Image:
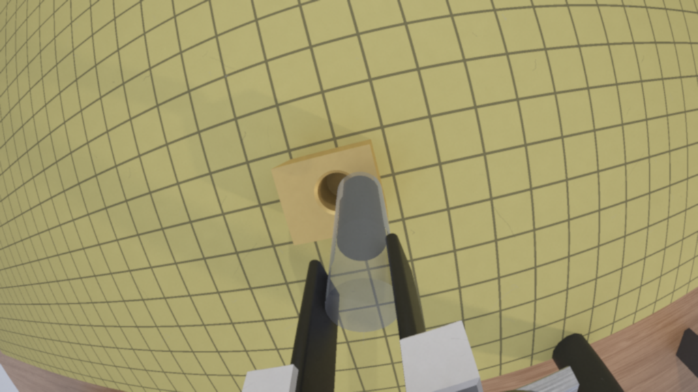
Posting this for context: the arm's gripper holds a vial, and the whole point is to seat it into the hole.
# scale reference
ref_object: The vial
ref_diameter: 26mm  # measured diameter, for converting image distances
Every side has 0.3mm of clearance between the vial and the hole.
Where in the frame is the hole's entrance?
(336, 192)
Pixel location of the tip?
(359, 191)
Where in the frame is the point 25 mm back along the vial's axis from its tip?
(360, 212)
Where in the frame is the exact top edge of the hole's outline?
(336, 173)
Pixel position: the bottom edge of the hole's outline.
(337, 212)
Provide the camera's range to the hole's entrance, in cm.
21.2 cm
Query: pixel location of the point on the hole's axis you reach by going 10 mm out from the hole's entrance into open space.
(335, 196)
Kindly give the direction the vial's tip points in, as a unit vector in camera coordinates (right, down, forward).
[0.01, -0.43, 0.90]
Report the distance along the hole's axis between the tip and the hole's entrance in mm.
Hard to tell at this size: about 20 to 42 mm. A closer look would help.
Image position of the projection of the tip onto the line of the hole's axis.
(332, 201)
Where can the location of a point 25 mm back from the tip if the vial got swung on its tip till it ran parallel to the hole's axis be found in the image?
(357, 203)
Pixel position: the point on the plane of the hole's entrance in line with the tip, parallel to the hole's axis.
(361, 184)
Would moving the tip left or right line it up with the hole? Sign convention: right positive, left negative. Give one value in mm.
-16.3
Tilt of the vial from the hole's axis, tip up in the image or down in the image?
up
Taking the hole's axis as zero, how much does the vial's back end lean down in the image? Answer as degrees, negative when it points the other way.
11
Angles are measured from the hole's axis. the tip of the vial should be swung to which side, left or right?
right
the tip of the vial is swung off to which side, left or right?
left
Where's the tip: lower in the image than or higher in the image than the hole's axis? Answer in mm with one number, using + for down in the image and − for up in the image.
-6.3
